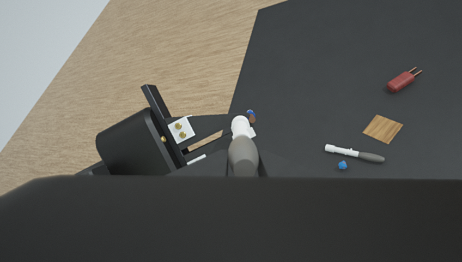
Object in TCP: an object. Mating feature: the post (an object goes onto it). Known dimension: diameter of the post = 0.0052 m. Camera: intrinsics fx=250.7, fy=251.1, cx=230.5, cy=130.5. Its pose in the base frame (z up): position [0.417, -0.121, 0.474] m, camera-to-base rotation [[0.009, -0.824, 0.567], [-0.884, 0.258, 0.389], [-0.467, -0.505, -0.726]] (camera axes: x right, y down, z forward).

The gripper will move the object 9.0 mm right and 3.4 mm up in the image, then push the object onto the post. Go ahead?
No. Swing the object's tail end 2 degrees left and 5 degrees up in the image, pivoting on its leading end. Then make that move, and slide it straight on.
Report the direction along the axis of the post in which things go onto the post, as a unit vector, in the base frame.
[0.65, 0.30, -0.70]
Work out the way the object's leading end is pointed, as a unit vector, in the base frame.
[0.72, 0.31, -0.62]
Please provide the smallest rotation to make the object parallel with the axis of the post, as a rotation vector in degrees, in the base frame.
[-2, 6, 1]
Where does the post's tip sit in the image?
(252, 119)
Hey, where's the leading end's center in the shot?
(240, 124)
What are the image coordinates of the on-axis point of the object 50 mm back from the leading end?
(241, 138)
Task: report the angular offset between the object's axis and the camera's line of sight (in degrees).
10 degrees
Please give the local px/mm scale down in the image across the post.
1.3
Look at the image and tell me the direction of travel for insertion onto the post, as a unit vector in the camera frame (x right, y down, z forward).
[0.06, -0.10, 0.99]
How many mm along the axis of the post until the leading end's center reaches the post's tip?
Unclear when looking along the axis: probably 0 to 10 mm. A look from the side would help.
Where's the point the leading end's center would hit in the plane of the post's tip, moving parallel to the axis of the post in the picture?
(240, 124)
